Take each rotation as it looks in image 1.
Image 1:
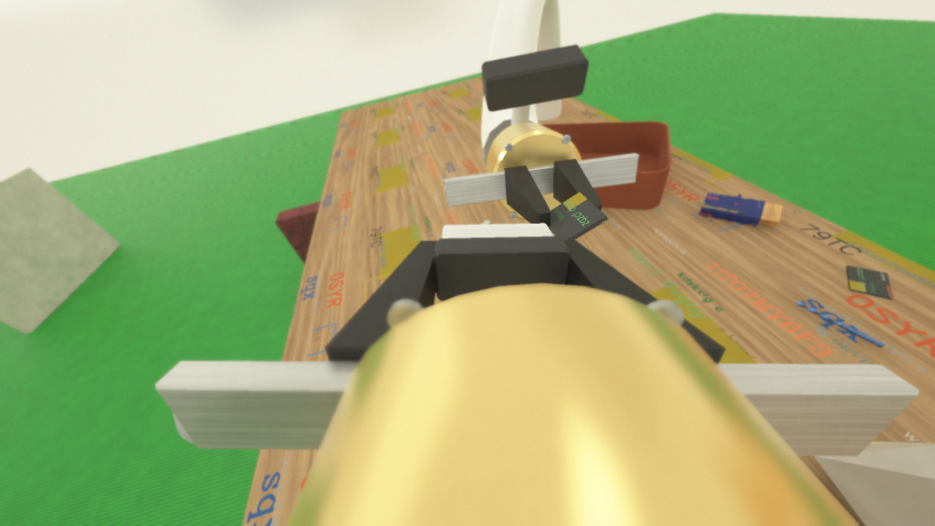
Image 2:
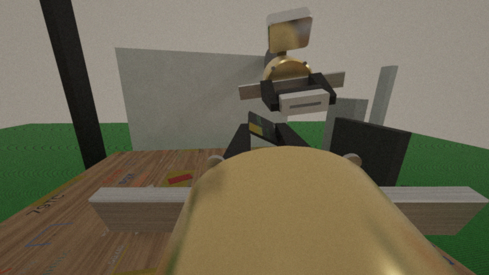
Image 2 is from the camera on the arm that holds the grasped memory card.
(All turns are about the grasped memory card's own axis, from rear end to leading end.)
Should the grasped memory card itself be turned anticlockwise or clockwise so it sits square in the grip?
Clockwise
